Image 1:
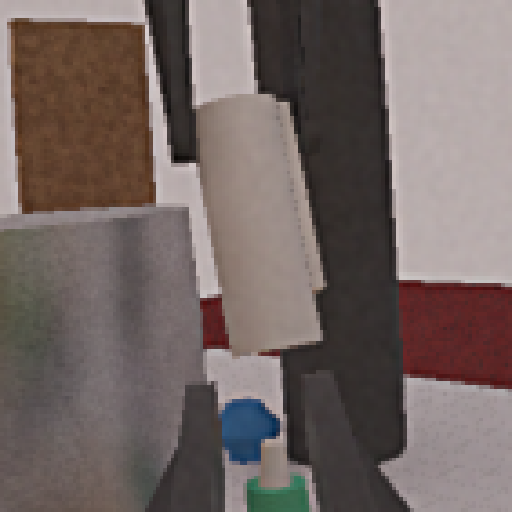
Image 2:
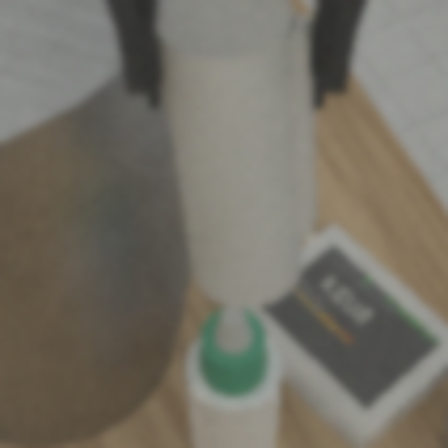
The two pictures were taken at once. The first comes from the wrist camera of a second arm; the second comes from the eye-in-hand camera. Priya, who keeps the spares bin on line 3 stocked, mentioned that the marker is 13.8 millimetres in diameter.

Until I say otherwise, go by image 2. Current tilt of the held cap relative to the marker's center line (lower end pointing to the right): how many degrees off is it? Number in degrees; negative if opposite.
+4
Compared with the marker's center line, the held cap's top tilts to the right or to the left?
Left
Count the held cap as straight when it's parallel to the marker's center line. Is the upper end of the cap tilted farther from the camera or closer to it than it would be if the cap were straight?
farther
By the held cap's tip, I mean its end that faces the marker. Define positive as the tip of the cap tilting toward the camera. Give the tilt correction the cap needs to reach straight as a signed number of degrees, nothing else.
-12
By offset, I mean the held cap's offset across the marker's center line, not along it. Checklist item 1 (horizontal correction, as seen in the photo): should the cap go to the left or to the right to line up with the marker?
Left
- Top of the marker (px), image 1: [272, 441]
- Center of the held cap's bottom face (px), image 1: [277, 349]
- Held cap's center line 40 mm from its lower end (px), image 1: [240, 153]
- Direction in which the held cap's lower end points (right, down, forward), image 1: [0.19, 0.97, -0.12]
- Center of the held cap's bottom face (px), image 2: [247, 266]
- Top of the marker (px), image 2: [233, 315]
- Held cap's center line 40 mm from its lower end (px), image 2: [229, 73]
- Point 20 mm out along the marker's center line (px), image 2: [232, 261]
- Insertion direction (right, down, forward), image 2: [0.00, 0.45, 0.89]
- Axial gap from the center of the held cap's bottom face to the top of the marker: 18.8 mm
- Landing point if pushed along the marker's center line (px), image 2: [246, 317]
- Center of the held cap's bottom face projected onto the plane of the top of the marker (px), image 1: [284, 440]
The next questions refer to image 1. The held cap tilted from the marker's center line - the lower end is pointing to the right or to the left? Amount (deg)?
Right, 7 deg
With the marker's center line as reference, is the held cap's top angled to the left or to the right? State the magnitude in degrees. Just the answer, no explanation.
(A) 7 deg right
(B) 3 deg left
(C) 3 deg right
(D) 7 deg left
D
